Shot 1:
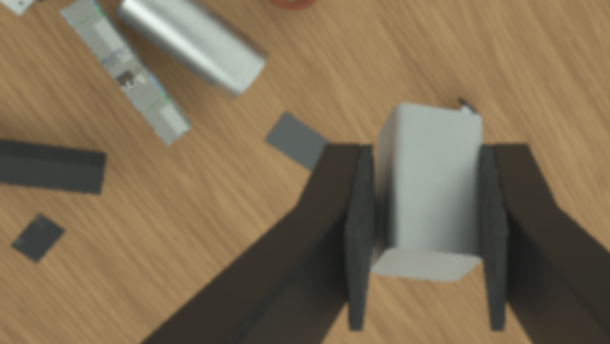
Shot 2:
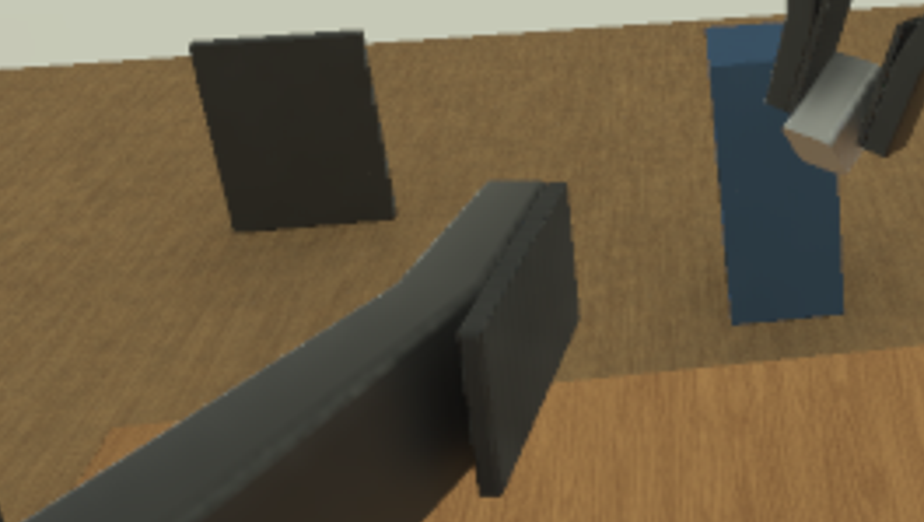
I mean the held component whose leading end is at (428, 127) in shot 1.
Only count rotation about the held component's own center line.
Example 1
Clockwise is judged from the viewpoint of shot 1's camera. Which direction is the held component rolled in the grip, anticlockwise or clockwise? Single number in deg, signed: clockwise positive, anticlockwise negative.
+15.9
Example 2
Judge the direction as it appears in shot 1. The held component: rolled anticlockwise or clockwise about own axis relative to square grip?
Clockwise
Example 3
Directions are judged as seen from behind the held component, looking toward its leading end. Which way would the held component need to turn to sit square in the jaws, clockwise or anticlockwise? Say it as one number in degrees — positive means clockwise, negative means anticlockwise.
-15.9
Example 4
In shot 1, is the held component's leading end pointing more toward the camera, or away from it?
Away
